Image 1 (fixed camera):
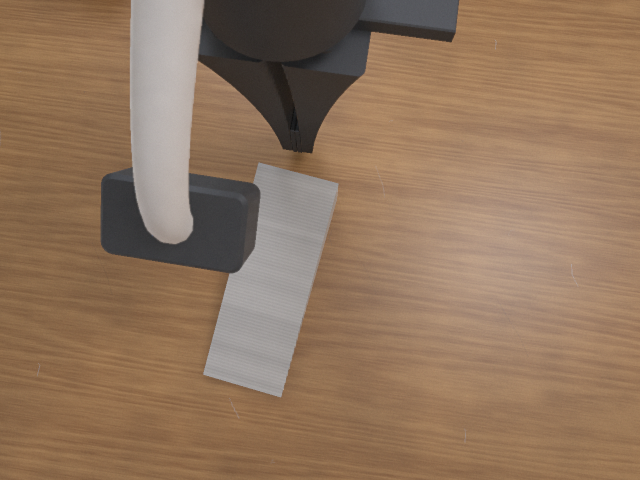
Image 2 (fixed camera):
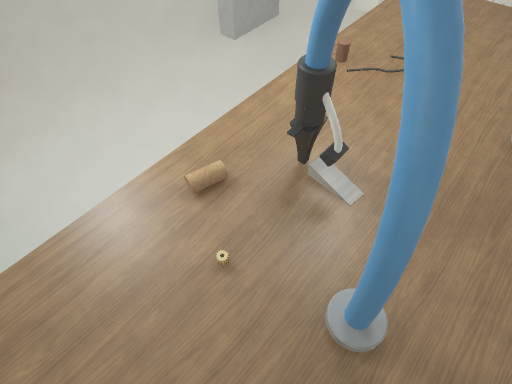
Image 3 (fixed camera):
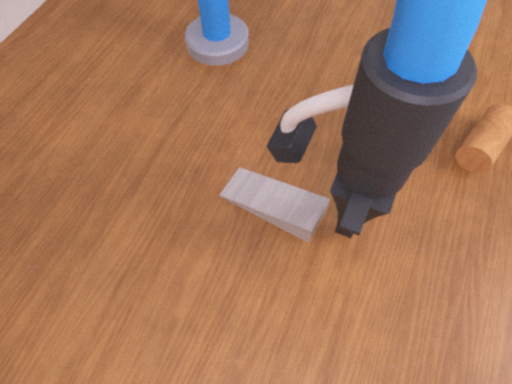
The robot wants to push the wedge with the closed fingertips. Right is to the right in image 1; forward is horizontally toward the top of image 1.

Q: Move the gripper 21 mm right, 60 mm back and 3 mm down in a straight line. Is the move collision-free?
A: No
